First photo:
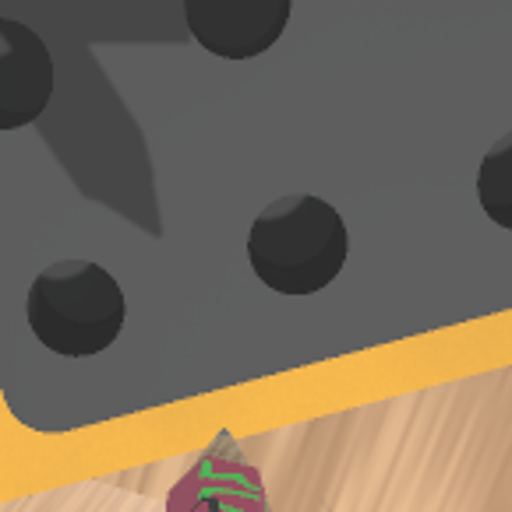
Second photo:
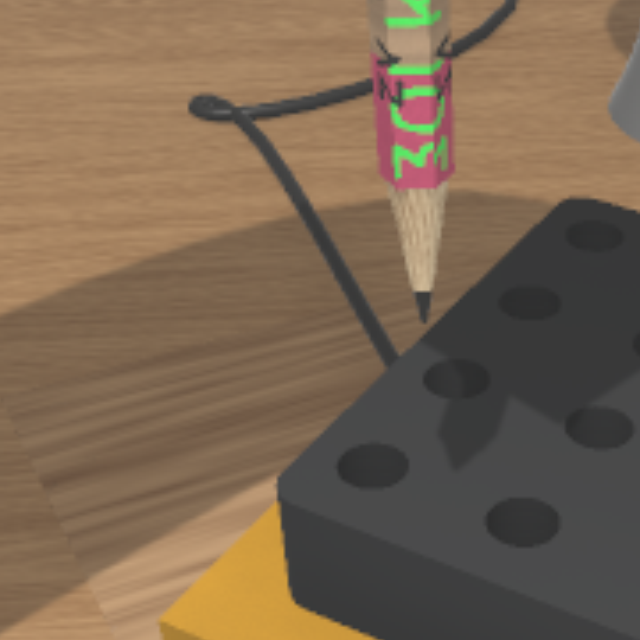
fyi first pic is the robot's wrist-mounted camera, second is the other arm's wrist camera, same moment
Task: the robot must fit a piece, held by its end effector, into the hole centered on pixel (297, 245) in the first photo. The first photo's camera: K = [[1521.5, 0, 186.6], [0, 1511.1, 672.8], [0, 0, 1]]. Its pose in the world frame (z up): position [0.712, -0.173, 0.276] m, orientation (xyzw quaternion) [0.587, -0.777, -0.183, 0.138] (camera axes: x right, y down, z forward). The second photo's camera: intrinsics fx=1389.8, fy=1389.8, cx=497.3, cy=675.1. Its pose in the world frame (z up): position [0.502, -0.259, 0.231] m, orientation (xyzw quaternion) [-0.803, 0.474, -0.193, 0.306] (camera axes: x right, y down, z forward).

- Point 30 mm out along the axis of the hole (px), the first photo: (314, 294)
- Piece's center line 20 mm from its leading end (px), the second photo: (418, 198)
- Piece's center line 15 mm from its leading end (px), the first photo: (221, 475)
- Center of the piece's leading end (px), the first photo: (224, 432)
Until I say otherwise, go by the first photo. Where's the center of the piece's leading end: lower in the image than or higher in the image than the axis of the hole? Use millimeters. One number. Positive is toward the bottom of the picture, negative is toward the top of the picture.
+13.0
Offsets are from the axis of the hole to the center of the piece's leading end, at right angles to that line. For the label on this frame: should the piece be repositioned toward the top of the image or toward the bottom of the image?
Top
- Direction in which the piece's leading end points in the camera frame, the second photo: [0.01, 0.70, 0.72]
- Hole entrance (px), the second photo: (523, 521)
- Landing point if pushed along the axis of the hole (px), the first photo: (217, 340)
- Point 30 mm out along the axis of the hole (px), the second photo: (529, 381)
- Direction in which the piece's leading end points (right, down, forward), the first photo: [0.04, -0.44, 0.90]
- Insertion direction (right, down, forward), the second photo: [-0.02, 0.68, 0.74]
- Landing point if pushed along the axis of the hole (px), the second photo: (428, 527)
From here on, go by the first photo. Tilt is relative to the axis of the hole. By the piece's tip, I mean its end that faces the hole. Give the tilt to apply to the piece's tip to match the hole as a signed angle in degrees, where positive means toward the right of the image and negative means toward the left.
-2°
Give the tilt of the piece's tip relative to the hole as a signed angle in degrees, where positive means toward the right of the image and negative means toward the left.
+2°
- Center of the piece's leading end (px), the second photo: (424, 321)
